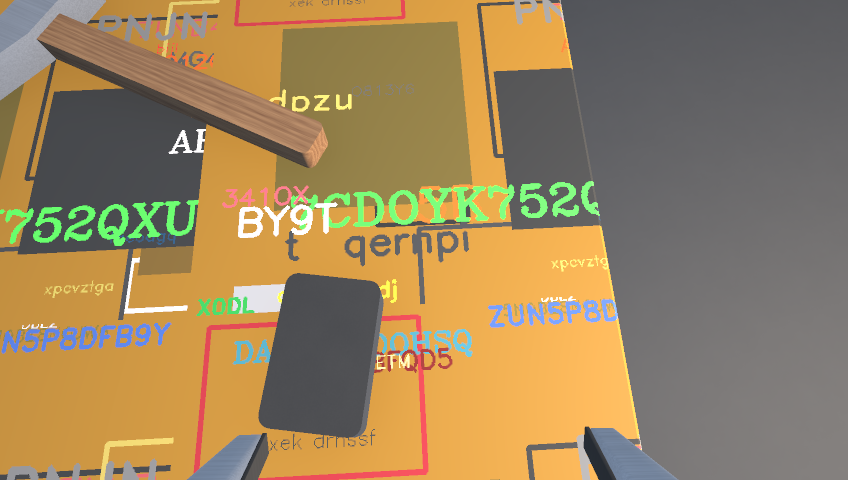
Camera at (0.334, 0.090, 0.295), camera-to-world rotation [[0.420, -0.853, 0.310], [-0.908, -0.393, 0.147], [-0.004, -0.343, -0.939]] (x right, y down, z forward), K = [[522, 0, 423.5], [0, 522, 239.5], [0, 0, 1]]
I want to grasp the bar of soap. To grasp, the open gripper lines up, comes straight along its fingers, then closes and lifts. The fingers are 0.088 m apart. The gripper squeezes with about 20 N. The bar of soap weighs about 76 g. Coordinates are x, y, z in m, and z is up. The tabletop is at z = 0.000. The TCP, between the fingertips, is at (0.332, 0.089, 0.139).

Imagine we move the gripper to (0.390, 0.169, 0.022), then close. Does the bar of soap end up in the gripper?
No.
